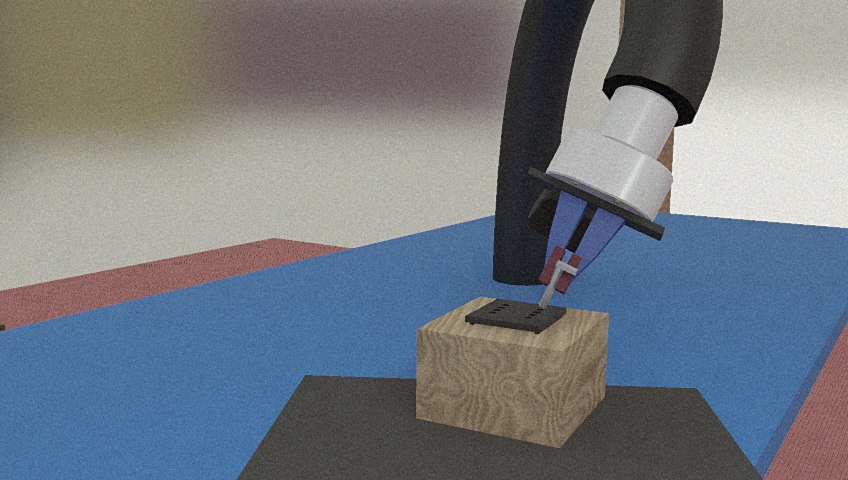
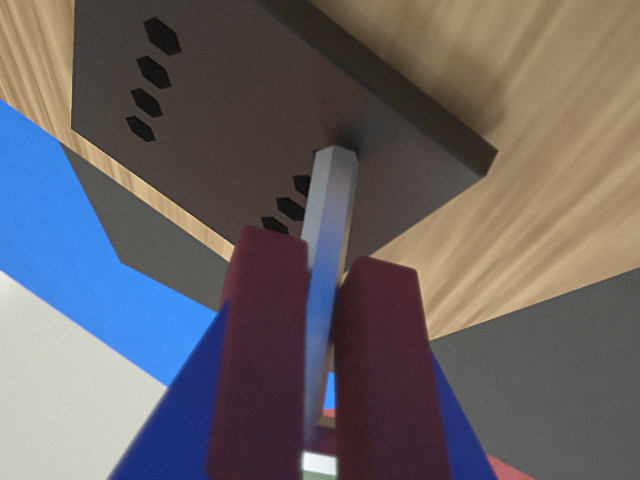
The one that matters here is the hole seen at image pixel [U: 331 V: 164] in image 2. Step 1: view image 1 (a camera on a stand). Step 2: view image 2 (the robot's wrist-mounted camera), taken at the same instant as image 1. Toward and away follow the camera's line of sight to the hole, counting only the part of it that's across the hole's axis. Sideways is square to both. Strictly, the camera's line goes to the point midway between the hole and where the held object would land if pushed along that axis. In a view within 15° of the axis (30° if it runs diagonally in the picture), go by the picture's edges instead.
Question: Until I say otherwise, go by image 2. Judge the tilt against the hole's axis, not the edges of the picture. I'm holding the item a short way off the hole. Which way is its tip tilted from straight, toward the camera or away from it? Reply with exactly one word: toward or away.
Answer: toward

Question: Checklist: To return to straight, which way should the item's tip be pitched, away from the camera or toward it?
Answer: The tip should be pitched 2° away from the camera.

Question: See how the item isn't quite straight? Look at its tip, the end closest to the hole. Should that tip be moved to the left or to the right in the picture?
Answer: Right

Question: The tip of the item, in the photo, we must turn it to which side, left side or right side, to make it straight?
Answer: right

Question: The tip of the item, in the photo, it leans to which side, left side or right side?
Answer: left

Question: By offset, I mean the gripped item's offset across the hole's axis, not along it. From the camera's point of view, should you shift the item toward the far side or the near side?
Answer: The far side

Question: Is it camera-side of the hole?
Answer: Yes.

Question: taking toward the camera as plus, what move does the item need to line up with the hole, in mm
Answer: -4 mm

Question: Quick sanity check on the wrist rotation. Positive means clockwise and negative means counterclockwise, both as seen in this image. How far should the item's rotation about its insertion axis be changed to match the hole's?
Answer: 4°
